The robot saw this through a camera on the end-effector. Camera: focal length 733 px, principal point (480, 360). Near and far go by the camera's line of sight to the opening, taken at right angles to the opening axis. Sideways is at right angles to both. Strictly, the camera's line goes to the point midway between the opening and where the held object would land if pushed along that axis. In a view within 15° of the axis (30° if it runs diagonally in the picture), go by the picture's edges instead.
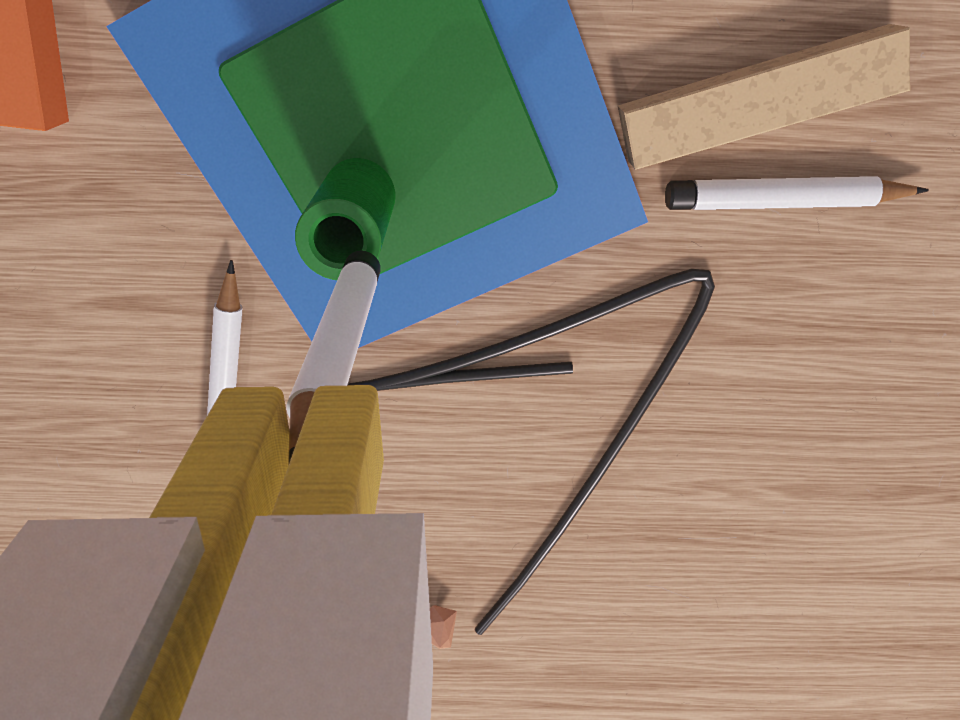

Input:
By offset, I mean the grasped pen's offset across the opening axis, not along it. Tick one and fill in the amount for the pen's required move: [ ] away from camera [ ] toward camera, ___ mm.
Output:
Toward camera, 2.8 mm
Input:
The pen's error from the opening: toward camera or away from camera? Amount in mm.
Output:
Away from camera, 2.8 mm.
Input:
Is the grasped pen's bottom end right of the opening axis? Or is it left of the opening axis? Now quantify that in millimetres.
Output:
Right, 9.1 mm
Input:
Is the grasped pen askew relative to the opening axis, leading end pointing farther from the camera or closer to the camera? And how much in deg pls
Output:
Closer, 1°
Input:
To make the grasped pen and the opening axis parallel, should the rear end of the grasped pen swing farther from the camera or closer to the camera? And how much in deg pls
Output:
Closer, 1°
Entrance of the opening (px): (337, 241)
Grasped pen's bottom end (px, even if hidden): (363, 266)
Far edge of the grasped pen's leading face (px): (358, 278)
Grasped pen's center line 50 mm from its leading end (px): (333, 351)
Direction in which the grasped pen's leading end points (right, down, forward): [0.00, -0.50, 0.87]
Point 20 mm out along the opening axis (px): (326, 267)
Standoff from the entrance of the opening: 3.4 mm
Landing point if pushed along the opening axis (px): (364, 262)
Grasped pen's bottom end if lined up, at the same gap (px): (336, 245)
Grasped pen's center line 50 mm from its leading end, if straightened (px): (335, 347)
